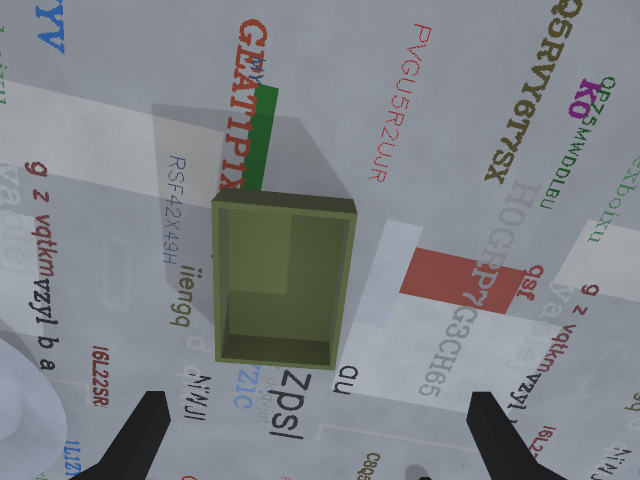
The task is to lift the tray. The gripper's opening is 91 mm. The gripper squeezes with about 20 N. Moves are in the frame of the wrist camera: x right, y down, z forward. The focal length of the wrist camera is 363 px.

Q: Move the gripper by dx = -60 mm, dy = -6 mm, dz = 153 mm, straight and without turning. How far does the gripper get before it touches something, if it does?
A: All the way

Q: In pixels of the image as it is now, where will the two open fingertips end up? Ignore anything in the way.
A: (173, 300) and (299, 300)

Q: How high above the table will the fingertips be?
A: 10 mm
